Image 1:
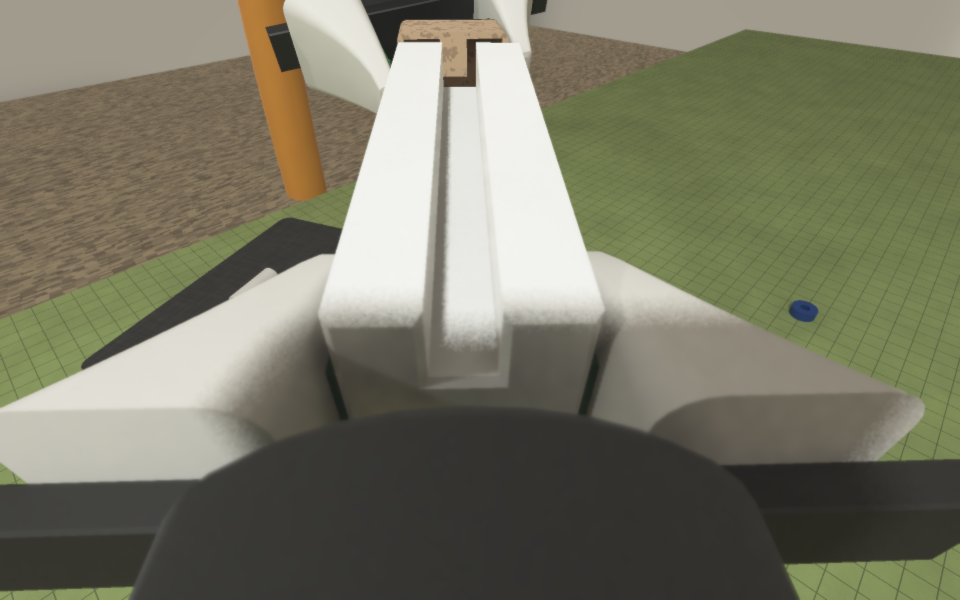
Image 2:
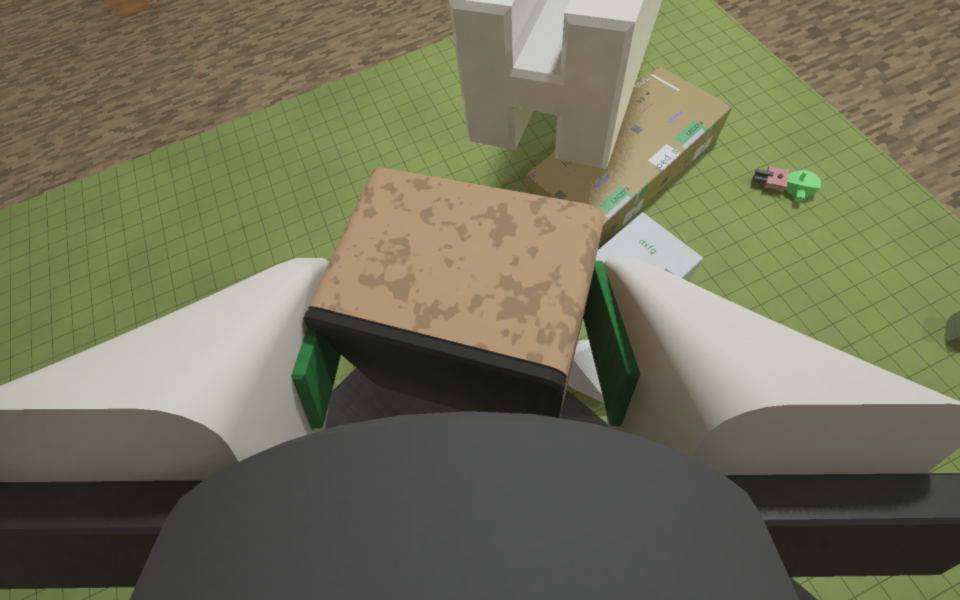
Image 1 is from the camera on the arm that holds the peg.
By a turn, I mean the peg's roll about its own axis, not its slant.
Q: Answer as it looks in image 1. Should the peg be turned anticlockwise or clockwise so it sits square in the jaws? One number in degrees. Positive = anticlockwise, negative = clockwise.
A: 0

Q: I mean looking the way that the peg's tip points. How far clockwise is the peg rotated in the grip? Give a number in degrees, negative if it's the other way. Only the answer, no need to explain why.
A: 0
